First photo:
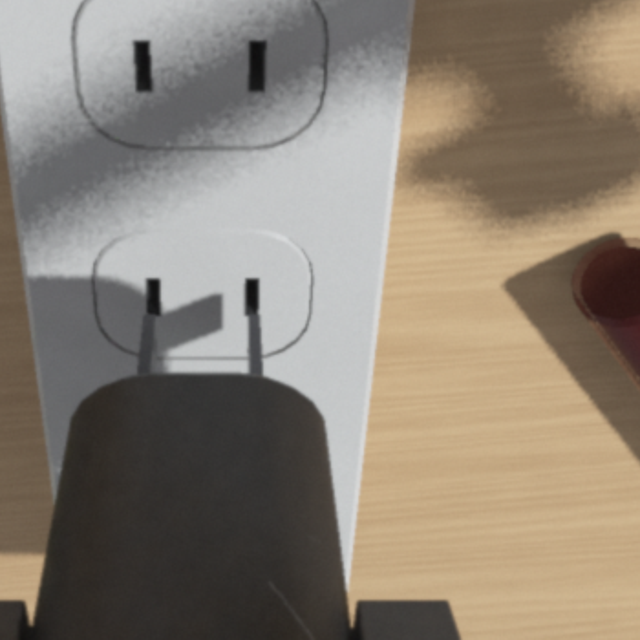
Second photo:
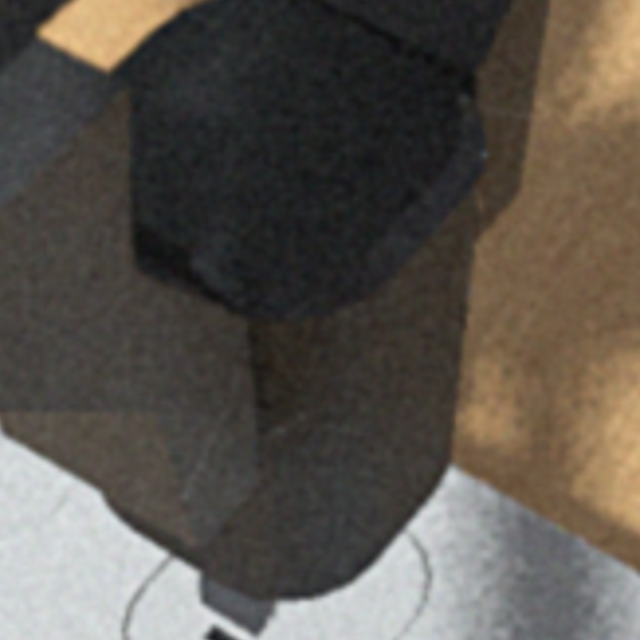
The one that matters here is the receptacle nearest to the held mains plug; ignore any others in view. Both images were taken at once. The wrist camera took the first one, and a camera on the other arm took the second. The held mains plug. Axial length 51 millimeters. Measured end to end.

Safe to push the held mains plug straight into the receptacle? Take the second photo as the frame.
Yes. It's lined up and straight, so slide it straight in.
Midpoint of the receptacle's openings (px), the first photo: [202, 297]
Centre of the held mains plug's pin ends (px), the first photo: [202, 330]
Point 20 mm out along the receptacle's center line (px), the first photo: [199, 442]
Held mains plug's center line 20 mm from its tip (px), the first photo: [197, 491]
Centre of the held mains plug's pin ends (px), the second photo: [275, 569]
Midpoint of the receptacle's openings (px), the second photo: [278, 602]
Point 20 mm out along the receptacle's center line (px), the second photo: [275, 469]
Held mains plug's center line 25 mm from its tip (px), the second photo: [272, 388]
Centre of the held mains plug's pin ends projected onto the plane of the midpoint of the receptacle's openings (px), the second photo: [276, 601]
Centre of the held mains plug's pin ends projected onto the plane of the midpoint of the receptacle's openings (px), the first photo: [202, 298]
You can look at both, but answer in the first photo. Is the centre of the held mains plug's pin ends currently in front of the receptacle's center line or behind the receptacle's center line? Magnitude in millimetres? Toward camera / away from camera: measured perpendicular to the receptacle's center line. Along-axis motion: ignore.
0.2 mm behind
